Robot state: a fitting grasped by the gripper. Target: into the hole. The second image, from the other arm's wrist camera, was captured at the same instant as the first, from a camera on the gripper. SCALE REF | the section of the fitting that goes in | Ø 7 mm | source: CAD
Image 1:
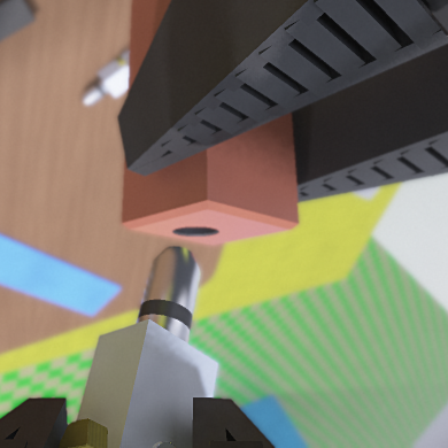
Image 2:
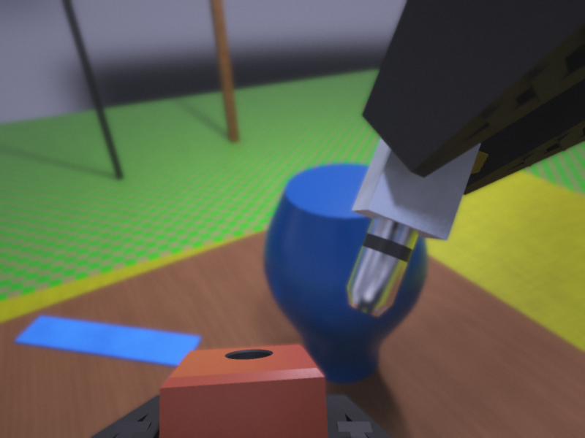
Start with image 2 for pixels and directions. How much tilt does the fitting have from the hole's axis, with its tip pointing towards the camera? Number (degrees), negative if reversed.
-6

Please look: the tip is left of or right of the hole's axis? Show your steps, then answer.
Tip at (363, 309), hole at (249, 354)
Gap along the axis ≈ 8.1 mm
Pushed straight in, it lands at (367, 366)
Its miss has a component of 116.4 px right
Scale that way ≈ 6.24 px/mm
Offset = 116.4 / 6.24 = 18.7 mm
Answer: Right

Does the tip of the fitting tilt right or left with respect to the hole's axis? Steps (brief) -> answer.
Tip at (363, 309)
20 mm back along its center line: (411, 183)
If it were straight, that would be at (355, 177)
The difference has a component of 51.9 px right
At about 6.61 px/mm, that's 51.9 / 6.61 = 7.9 mm
Its tail end leans asin(7.9 / 20) = 23° that way, so its tip points left
Answer: Left

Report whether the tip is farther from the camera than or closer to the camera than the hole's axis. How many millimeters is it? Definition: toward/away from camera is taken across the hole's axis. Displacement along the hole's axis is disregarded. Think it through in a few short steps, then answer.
Image 2: tip at (363, 309), hole at (249, 354)
Image 1: tip at (178, 255), hole at (195, 231)
Let g be the gap along the axis, d the offset away from image 2's camera, and s the offset to the right in image 2
s ≈ 18.6 mm
In image 2 it looks 5.2 mm out along the axis: 0.98 g + 0.19 d - 0.03 s = 5.2
In image 1 it looks -2.4 mm across the axis (right is positive): -0.78 d - 0.63 s = -2.4
Solving: g = 8.2 mm, d = -11.9 mm
Answer: 11.9 mm closer
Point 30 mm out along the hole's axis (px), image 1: (196, 421)
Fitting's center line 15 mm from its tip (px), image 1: (155, 361)
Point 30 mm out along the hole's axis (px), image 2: (245, 187)
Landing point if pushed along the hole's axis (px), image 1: (179, 198)

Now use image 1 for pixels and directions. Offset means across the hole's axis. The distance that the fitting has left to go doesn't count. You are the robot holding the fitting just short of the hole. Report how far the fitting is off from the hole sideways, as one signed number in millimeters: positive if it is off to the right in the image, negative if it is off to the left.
-2.6 mm
